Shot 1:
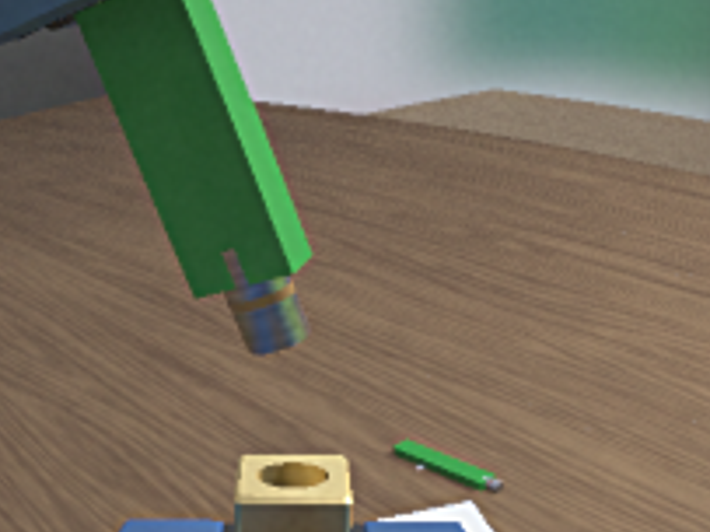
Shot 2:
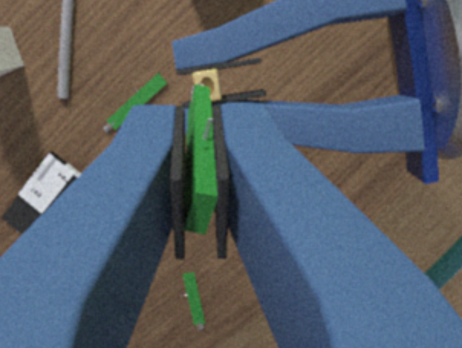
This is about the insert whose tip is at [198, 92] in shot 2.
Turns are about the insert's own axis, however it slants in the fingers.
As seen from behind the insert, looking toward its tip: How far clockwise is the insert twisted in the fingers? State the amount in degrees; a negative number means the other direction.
15
